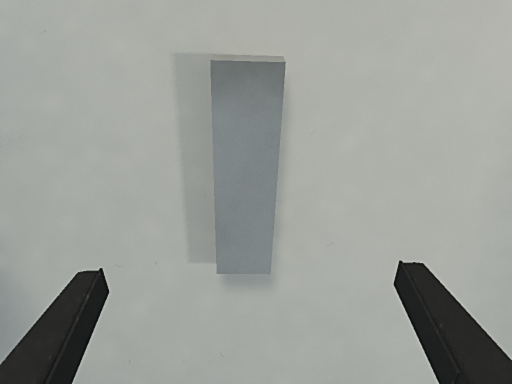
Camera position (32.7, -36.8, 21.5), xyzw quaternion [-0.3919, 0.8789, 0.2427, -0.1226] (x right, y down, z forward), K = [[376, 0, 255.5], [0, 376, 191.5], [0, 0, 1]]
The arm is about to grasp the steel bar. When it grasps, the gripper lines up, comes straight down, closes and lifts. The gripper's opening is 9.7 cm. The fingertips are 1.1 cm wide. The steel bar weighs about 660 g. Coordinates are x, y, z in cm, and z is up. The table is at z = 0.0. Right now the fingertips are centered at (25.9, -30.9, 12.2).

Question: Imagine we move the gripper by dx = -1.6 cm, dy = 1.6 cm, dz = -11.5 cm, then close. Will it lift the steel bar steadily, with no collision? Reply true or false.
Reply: true

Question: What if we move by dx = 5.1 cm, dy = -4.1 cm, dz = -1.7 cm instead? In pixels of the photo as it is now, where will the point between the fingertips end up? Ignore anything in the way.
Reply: (238, 65)

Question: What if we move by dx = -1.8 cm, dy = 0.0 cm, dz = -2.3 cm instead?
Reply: (281, 259)
